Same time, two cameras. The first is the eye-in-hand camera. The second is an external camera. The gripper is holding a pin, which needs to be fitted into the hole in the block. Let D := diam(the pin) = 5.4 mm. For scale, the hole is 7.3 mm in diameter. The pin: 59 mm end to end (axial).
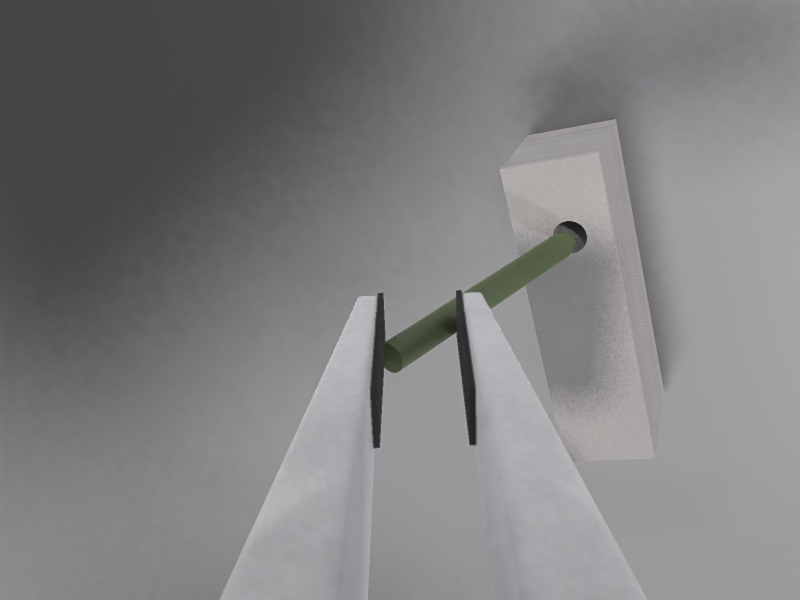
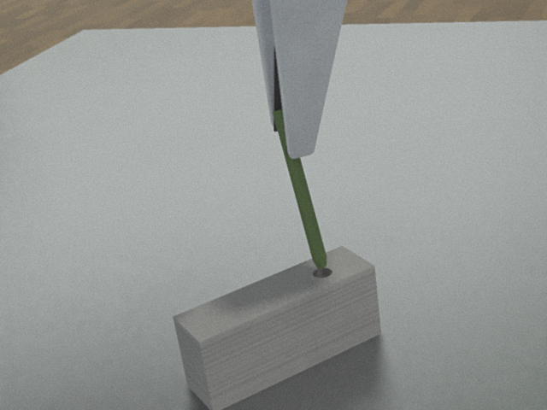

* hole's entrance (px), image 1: (569, 237)
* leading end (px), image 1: (568, 240)
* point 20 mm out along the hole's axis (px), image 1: (552, 272)
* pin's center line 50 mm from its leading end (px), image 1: (422, 336)
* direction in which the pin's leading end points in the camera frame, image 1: [0.63, -0.37, 0.68]
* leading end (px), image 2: (322, 267)
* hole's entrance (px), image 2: (322, 272)
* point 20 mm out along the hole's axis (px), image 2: (316, 224)
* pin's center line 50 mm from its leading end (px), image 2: (286, 134)
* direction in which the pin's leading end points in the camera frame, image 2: [0.26, 0.96, 0.11]
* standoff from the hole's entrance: 2 mm
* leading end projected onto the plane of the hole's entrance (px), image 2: (322, 272)
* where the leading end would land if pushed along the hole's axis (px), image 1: (570, 236)
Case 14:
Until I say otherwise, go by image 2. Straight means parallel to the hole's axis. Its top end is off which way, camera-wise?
Away from the camera.
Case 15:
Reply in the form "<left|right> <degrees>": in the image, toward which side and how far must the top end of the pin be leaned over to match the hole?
right 7.8
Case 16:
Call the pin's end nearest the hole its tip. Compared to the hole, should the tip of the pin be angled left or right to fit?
Left.
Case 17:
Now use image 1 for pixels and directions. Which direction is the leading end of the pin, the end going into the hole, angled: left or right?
right
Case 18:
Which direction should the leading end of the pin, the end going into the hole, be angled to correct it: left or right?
left
